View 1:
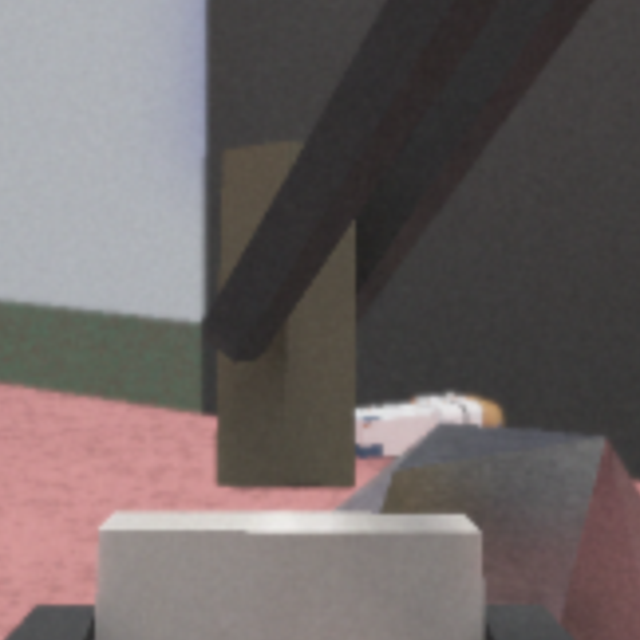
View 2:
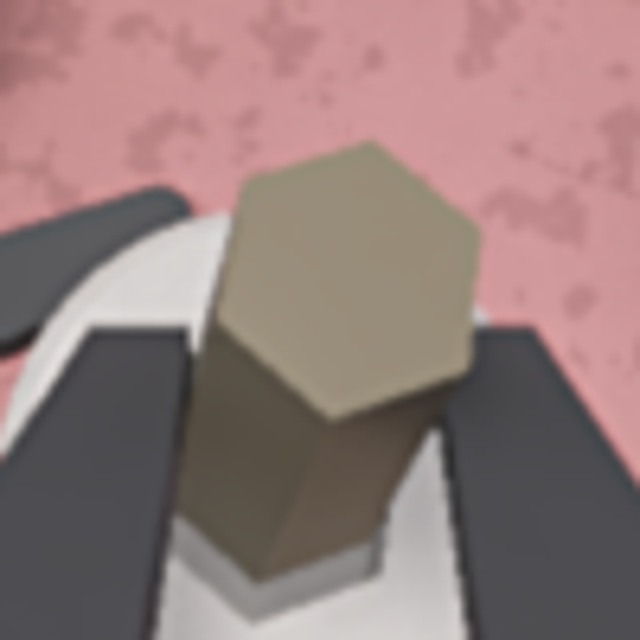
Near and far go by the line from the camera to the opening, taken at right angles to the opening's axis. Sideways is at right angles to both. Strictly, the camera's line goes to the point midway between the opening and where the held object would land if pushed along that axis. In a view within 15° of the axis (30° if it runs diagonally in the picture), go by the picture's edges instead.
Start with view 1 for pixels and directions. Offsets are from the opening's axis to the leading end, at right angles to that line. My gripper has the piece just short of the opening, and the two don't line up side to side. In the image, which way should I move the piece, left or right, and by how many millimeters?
Right, 1 mm
